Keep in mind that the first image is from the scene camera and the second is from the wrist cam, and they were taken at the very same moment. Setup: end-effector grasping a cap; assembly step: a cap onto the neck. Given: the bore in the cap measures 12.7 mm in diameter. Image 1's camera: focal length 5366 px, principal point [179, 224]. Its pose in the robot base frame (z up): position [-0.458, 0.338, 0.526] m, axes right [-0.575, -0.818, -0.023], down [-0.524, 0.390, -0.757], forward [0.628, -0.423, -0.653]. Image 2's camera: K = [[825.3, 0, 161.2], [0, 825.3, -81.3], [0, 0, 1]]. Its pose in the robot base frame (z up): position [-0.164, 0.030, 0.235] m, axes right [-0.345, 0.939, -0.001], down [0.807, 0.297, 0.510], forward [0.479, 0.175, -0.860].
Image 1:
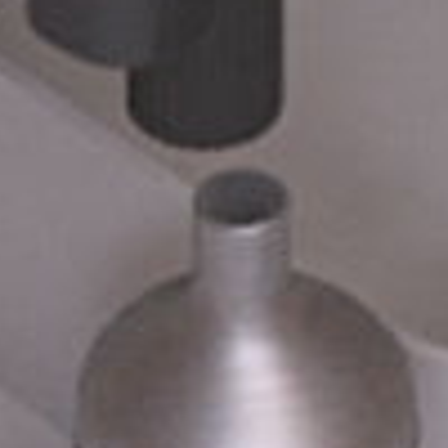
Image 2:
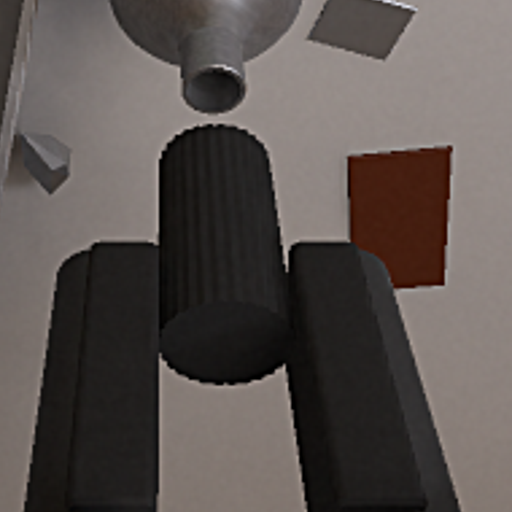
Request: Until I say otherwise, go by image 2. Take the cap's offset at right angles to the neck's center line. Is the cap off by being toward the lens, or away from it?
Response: Away from the lens, 5 mm.
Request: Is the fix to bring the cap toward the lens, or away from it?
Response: Toward the lens, 5 mm.
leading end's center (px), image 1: [204, 100]
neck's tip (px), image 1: [241, 198]
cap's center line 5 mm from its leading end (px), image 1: [204, 66]
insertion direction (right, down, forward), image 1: [0.02, 0.76, 0.65]
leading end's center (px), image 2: [214, 164]
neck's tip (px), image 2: [214, 91]
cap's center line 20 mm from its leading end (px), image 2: [221, 271]
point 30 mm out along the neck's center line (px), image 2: [225, 238]
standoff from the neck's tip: 0.012 m
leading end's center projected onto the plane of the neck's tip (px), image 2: [210, 113]
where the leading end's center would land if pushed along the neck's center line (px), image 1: [206, 180]
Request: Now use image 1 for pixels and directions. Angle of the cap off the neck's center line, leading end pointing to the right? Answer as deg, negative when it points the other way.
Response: -1
